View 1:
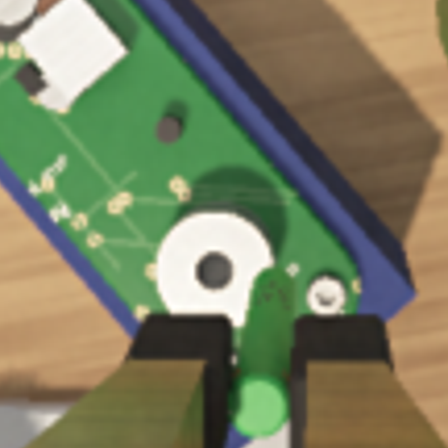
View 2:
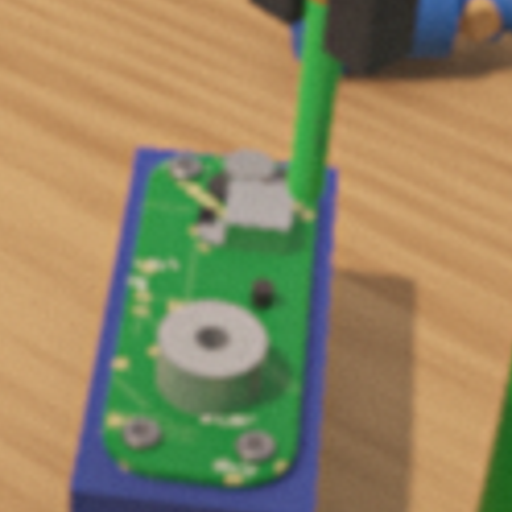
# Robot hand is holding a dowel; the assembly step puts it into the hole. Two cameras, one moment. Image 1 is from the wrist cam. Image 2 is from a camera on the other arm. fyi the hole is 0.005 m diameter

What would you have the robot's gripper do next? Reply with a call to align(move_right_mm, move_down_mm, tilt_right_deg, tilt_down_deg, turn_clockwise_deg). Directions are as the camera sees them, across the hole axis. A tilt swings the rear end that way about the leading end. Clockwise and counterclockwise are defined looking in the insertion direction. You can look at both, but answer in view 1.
align(-8.5, 5.1, 0, -1, 0)
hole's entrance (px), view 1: (214, 271)
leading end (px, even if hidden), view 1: (274, 287)
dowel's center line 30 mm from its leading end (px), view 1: (260, 393)
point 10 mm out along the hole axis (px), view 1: (206, 292)
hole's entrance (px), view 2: (212, 338)
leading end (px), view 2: (305, 192)
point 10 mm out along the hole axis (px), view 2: (217, 282)
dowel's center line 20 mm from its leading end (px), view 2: (321, 61)
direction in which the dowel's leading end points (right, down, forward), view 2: [-0.02, 0.74, 0.67]
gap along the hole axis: 28.0 mm
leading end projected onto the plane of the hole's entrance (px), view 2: (284, 355)
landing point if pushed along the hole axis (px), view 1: (283, 229)
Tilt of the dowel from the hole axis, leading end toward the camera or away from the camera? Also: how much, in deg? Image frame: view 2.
away, 1°
